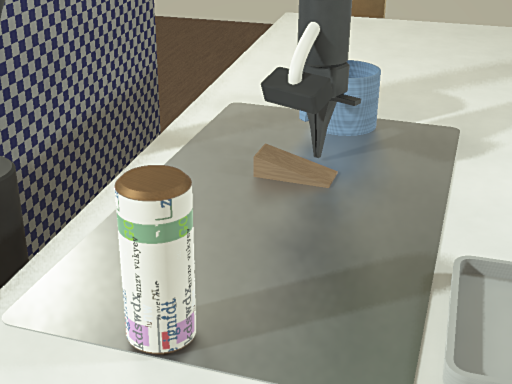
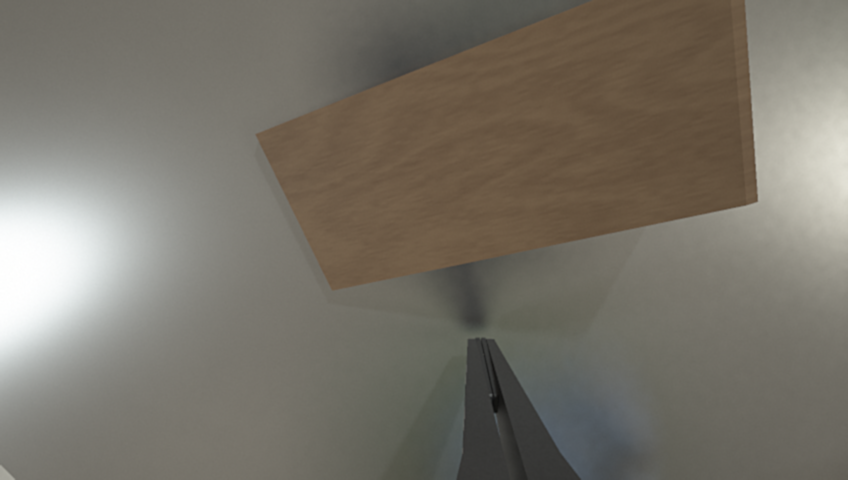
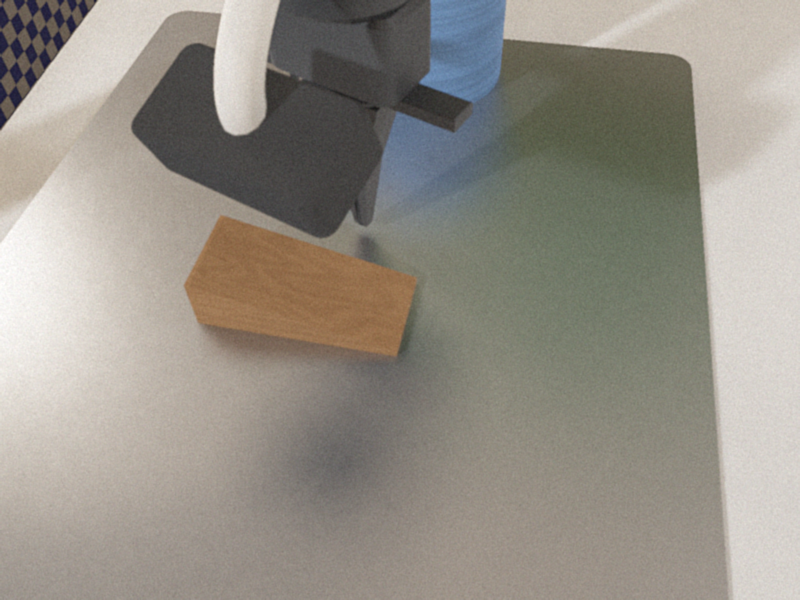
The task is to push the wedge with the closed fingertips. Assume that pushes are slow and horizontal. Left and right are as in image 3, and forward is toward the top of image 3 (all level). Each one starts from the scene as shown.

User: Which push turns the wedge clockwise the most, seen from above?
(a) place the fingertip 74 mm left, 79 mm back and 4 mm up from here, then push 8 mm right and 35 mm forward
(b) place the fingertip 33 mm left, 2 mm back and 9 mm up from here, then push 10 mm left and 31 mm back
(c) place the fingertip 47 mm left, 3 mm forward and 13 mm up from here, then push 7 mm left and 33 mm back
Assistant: (a)

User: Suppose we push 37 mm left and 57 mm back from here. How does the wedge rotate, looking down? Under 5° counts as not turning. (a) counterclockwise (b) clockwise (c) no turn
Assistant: b

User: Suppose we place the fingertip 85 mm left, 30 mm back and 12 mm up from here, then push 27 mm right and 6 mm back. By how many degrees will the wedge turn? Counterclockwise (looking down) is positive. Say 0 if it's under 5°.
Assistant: 0

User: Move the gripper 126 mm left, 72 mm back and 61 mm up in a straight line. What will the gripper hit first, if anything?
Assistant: Nothing

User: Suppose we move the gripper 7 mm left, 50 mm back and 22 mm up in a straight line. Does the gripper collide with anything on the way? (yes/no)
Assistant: no

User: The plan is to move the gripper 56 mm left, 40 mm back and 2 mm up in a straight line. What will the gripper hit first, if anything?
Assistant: The wedge

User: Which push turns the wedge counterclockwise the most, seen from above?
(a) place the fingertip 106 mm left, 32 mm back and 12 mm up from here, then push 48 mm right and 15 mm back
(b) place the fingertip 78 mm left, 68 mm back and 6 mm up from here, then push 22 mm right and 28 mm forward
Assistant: (a)

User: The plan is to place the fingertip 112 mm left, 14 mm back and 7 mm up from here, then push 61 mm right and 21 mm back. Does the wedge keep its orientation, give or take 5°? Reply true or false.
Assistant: true
